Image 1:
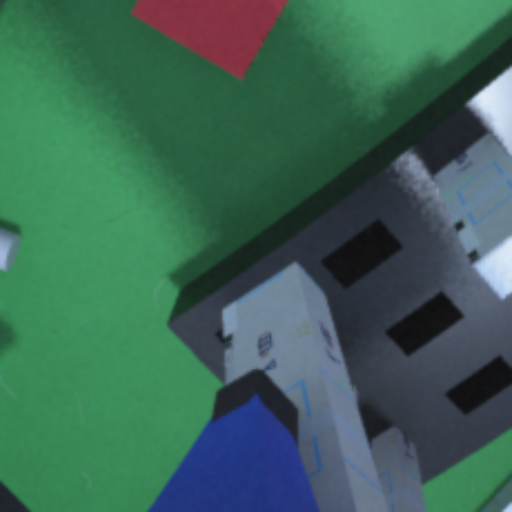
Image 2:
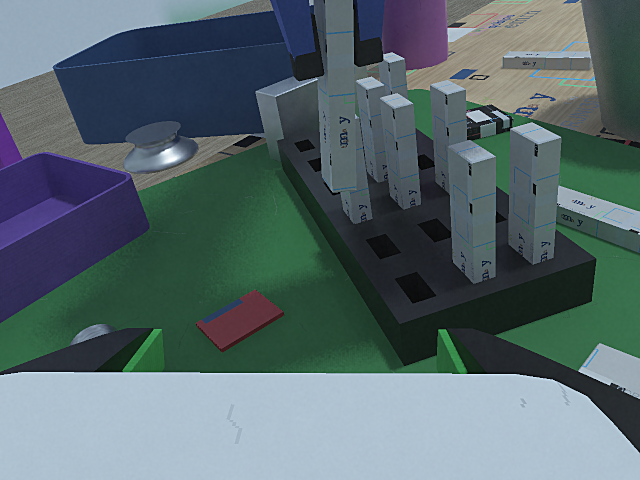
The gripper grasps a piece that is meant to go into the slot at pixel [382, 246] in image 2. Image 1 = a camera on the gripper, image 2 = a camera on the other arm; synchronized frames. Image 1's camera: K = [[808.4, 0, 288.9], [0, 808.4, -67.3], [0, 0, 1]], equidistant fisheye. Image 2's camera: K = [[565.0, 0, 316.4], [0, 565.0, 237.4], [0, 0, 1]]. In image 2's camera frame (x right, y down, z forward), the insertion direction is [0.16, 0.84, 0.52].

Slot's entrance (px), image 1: x=361, y=254
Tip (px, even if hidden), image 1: x=273, y=301
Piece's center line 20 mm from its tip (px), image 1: x=283, y=360
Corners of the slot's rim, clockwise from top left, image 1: x=319, y=261, x=378, y=218, x=404, y=247, x=345, y=289
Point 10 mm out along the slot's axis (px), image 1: x=364, y=272
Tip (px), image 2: x=338, y=183
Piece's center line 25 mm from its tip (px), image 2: x=336, y=118
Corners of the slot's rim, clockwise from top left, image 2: x=365, y=239, x=385, y=233, x=401, y=252, x=379, y=259
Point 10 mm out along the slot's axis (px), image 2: x=380, y=226
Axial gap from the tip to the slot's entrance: 39.7 mm
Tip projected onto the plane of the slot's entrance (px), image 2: x=352, y=269
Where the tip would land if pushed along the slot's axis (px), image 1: x=282, y=225

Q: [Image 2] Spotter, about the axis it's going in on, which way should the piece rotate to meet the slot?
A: Counterclockwise

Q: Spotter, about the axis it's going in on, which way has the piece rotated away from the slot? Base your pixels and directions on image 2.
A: Clockwise

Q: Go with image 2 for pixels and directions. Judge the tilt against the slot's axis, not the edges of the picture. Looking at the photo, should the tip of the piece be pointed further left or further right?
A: It should be pointed further right.

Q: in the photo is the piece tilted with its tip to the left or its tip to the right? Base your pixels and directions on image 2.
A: left

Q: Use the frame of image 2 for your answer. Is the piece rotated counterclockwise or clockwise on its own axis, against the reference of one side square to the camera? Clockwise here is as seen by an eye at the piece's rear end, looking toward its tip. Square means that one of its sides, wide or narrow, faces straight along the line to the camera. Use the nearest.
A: Counterclockwise

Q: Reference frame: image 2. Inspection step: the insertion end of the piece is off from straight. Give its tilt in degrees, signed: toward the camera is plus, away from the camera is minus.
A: 5°

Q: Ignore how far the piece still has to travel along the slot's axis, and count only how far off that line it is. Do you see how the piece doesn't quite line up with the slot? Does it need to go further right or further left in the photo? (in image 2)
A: It needs to go further right.

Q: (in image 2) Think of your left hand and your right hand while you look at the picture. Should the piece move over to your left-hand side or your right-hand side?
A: It should move over to the right-hand side.

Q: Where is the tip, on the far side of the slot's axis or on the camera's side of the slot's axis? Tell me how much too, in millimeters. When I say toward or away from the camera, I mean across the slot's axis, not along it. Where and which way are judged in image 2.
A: 14.0 mm to the camera's side

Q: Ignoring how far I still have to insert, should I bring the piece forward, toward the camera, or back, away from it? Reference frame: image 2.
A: I should bring it back.

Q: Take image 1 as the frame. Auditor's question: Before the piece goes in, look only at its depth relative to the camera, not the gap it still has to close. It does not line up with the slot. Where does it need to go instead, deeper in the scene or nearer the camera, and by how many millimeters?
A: Deeper in the scene, 7.8 mm
